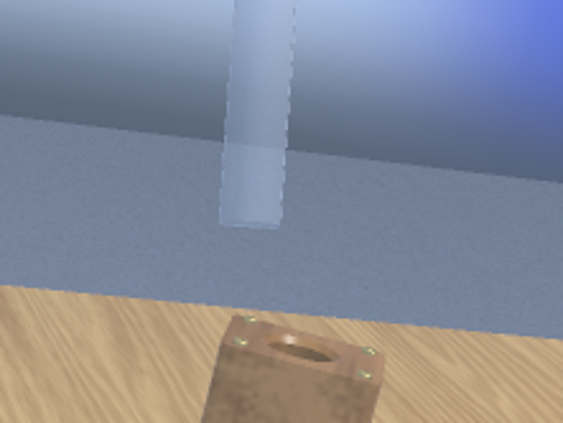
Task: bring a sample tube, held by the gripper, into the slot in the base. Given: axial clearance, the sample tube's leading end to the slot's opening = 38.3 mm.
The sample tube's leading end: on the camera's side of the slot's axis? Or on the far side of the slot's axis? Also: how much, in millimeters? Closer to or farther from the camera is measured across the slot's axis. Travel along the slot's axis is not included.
Unclear from this view: somewhere between 41.0 mm to the camera's side and 27.0 mm to the camera's side. I'd look again from closer, or from another side.

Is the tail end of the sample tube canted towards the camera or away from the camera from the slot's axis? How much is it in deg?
14° away

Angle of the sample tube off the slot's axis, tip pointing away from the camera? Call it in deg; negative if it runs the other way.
-14

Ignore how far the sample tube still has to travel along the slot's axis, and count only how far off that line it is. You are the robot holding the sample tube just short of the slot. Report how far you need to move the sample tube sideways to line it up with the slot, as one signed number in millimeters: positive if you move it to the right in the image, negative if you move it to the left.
+22.8 mm

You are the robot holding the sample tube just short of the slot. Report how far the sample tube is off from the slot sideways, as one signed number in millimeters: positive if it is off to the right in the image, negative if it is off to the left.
-22.8 mm

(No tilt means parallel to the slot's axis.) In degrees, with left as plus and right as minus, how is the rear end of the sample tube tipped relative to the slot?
+10°

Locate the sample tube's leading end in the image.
(249, 226)

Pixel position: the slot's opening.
(301, 348)

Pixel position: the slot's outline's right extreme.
(334, 356)

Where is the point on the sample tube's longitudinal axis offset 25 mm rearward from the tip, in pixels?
(255, 134)

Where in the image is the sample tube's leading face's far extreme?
(250, 227)

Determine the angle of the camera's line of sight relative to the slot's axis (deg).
76

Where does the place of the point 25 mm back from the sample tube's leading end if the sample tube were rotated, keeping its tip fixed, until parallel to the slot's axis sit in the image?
(271, 138)

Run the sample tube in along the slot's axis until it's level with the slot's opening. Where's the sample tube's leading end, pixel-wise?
(216, 357)

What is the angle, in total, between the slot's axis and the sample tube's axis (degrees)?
17
